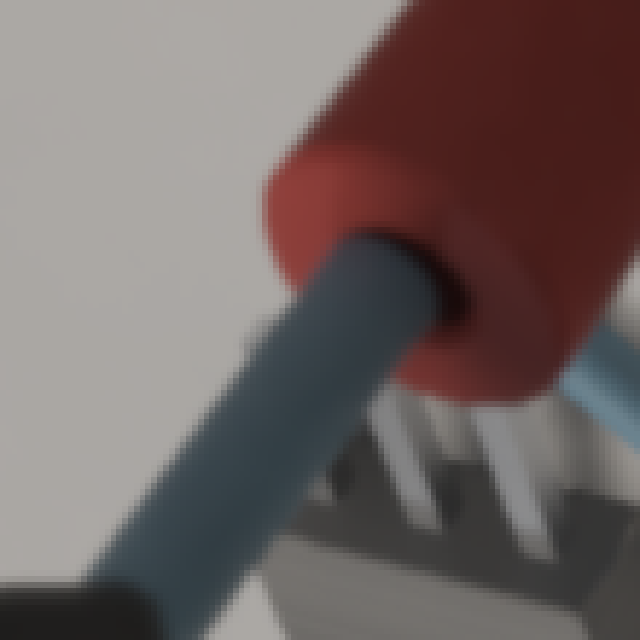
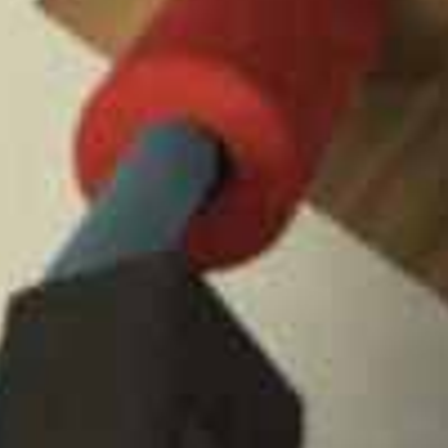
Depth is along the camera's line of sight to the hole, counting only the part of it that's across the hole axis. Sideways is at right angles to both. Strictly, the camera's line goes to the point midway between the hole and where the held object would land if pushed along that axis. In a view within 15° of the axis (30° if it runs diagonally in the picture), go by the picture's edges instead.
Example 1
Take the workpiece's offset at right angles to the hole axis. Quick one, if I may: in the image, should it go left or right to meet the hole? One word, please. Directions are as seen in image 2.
right
